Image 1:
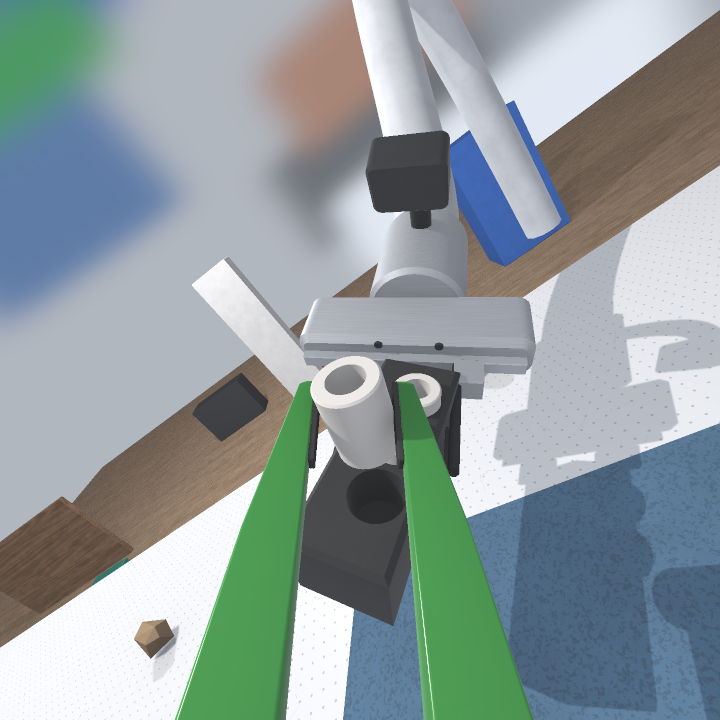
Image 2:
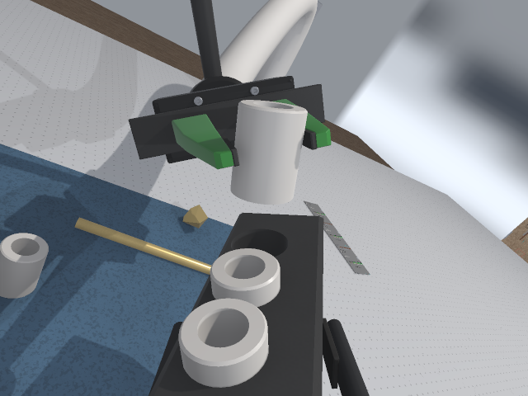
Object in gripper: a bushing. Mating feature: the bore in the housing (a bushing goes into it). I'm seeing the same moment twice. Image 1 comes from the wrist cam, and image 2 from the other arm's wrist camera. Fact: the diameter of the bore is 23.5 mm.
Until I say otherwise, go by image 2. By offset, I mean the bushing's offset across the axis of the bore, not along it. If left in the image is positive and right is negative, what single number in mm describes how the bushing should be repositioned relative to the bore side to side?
+1.7 mm

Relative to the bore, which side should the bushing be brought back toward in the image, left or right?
Left

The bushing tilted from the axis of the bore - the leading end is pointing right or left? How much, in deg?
Left, 9°

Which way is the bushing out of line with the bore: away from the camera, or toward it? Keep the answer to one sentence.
It is out of line toward the camera.

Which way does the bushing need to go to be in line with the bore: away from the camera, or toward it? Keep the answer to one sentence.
It needs to go away from the camera.

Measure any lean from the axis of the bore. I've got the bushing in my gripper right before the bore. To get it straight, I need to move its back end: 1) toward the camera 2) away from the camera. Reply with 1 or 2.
1

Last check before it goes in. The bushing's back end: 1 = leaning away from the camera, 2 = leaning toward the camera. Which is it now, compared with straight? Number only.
1
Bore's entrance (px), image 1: (376, 495)
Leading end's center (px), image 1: (369, 441)
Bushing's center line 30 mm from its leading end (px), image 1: (346, 381)
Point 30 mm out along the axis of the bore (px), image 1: (369, 445)
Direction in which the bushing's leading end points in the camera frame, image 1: [0.25, 0.75, 0.62]
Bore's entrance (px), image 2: (259, 243)
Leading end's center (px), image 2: (262, 191)
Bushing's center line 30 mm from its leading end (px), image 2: (272, 108)
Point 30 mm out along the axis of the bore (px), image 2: (256, 174)
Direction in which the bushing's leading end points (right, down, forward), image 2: [-0.12, 0.92, 0.37]
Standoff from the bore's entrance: 25.1 mm
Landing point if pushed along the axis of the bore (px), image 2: (264, 250)
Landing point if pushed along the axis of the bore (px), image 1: (374, 481)
